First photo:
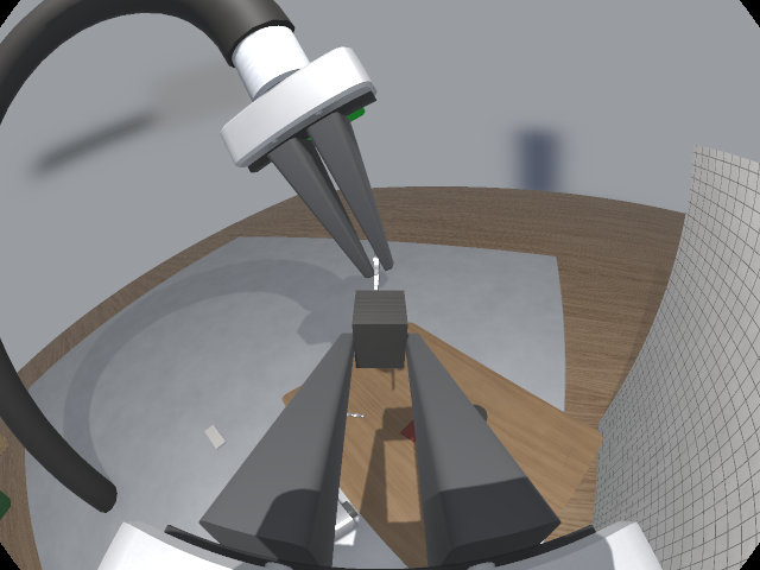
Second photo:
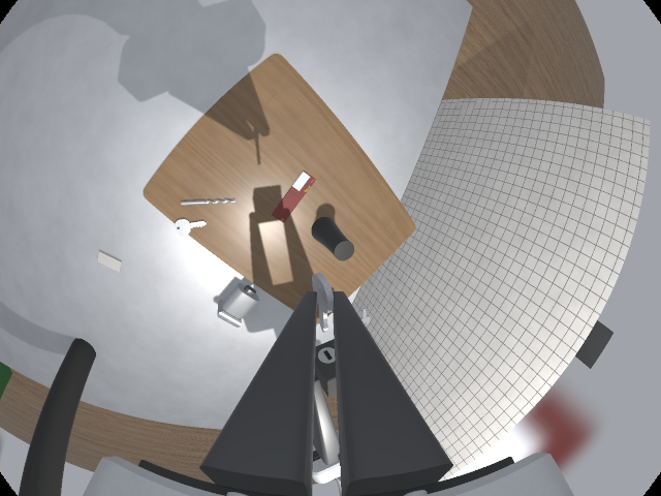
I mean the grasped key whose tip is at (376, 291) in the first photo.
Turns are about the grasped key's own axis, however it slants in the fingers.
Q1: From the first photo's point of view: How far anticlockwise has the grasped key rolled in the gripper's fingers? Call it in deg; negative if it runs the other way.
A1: -25
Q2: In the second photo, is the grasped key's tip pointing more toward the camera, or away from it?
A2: Away
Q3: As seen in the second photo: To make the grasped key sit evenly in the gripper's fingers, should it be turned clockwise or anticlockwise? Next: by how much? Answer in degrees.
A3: Clockwise, 25°
